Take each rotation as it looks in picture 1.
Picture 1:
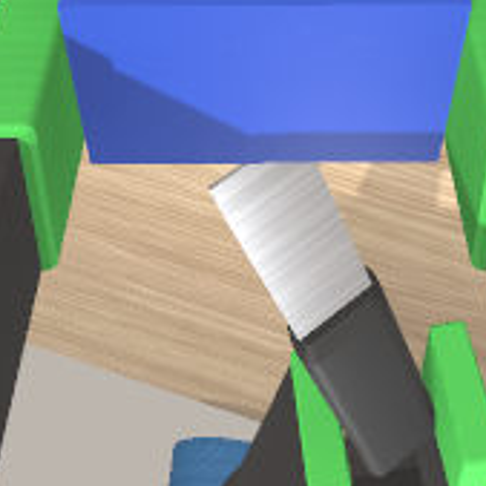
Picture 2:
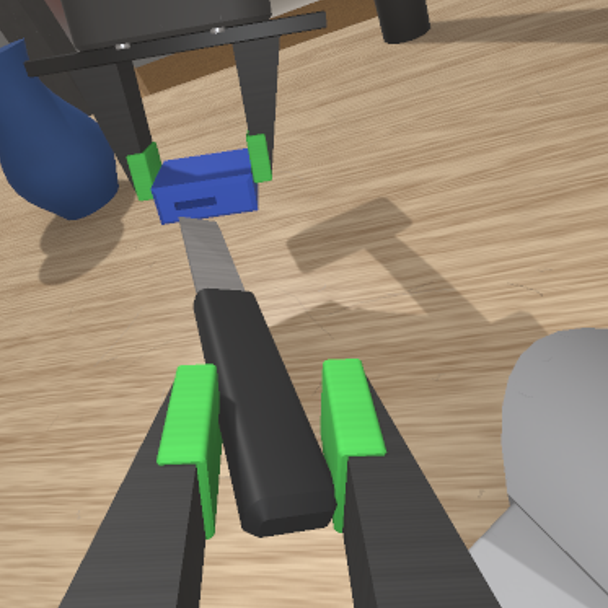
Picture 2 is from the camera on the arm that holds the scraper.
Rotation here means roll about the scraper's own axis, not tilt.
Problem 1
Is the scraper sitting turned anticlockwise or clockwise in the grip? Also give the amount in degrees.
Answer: 18° anticlockwise
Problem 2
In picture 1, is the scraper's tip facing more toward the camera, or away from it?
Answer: toward
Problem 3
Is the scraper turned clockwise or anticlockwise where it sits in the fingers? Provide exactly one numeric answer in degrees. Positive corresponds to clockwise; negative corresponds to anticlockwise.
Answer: -18
